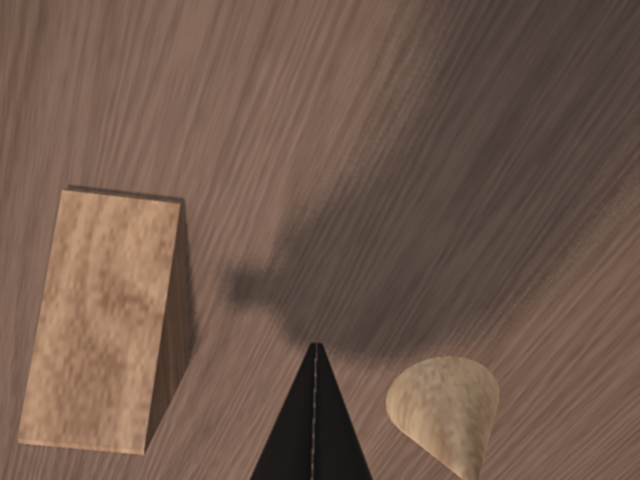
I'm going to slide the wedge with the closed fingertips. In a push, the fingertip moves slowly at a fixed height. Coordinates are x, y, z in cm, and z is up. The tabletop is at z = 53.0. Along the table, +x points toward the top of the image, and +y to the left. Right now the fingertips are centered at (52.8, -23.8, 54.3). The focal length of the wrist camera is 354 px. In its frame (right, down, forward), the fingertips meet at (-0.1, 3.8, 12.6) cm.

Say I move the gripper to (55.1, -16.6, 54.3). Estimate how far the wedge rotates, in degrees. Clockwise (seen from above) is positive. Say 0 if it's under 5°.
-37

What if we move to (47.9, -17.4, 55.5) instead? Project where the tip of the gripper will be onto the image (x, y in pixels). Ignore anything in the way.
(148, 470)
